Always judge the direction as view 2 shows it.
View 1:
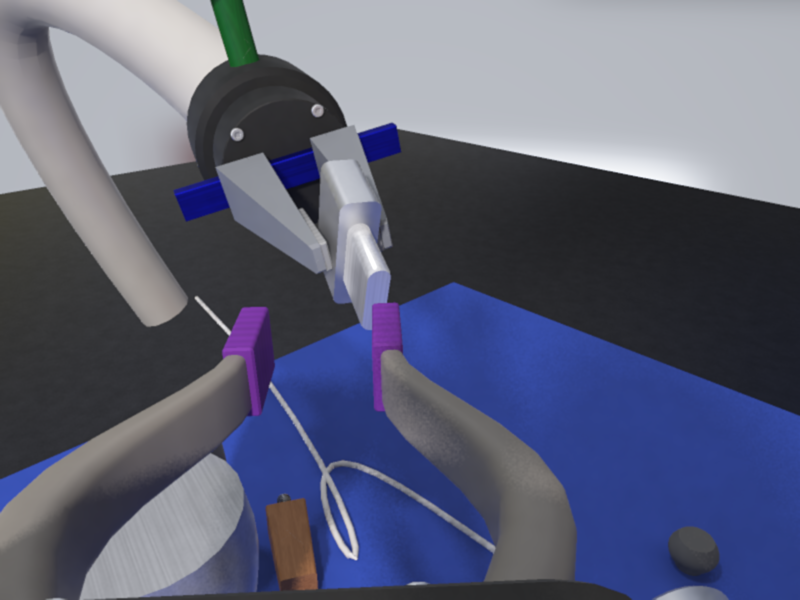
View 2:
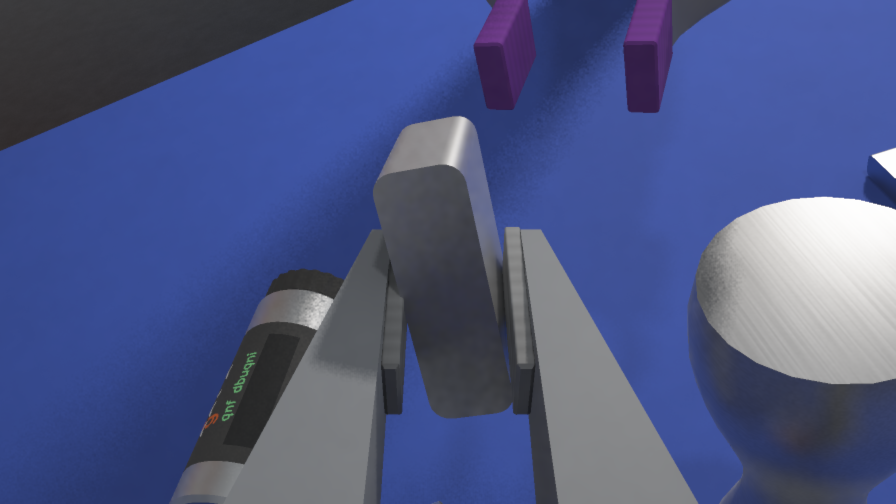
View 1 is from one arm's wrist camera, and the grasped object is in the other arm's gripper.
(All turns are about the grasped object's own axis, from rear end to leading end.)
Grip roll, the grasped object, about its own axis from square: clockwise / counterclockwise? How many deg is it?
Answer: 12° counterclockwise
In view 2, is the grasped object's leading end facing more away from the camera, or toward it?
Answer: away
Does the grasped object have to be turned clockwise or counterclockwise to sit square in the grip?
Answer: clockwise
